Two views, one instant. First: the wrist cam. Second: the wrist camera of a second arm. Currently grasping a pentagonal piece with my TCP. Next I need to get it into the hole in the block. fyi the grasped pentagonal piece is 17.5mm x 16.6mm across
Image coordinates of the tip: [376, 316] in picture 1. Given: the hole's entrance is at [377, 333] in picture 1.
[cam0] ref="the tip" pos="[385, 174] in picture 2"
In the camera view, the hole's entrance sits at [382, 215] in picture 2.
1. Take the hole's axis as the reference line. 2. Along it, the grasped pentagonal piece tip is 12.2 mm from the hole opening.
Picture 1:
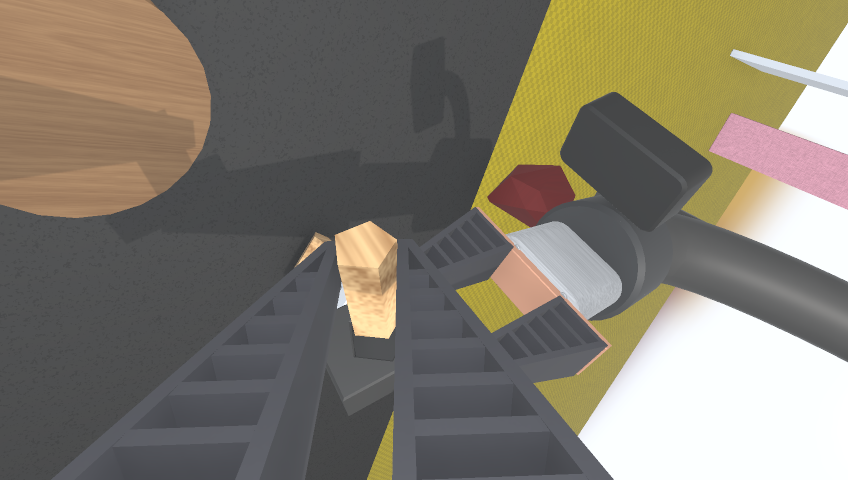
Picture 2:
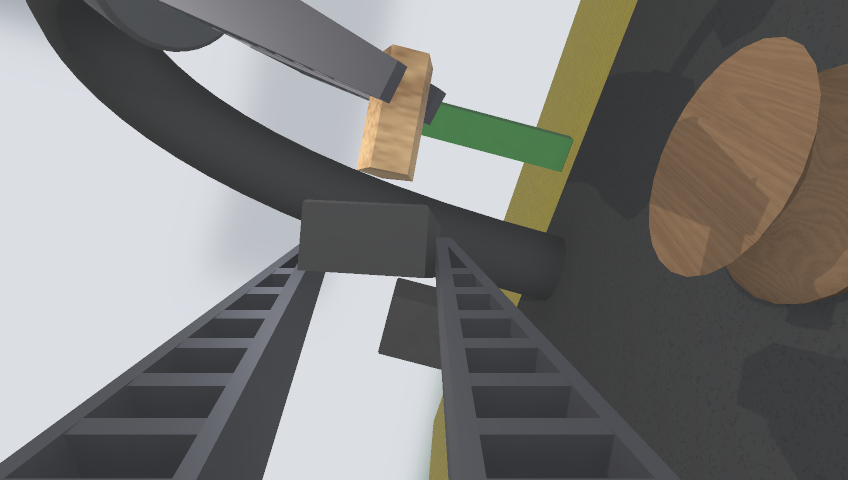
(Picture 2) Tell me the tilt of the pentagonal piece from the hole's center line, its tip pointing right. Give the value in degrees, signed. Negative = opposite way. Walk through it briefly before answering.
Tip at [385, 174]
30 mm back along its center line: [403, 76]
If it were straight, that would be at [392, 76]
The difference has a component of 11.2 px right
At about 3.32 px/mm, that's 11.2 / 3.32 = 3.4 mm
Its tail end leans asin(3.4 / 30) = 7° that way, so its tip points left
Final answer: -7

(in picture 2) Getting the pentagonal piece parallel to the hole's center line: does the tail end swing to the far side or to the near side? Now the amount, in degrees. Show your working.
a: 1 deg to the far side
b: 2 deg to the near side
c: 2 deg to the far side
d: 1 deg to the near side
Tip at [385, 174]
30 mm back along its center line: [403, 76]
If it were straight, that would be at [392, 76]
The difference has a component of 1.7 px to the near side
At about 1.33 px/mm, that's 1.7 / 1.33 = 1.3 mm
Its tail end leans asin(1.3 / 30) = 2° that way, so its tip points to the far side
Final answer: c
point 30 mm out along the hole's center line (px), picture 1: [371, 291]
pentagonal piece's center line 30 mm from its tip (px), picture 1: [365, 258]
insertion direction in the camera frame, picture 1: [-0.01, 0.58, 0.81]
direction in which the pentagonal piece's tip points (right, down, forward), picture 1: [0.03, 0.67, 0.74]
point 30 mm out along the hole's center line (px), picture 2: [389, 116]
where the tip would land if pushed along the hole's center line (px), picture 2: [383, 215]
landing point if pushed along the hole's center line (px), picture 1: [378, 332]
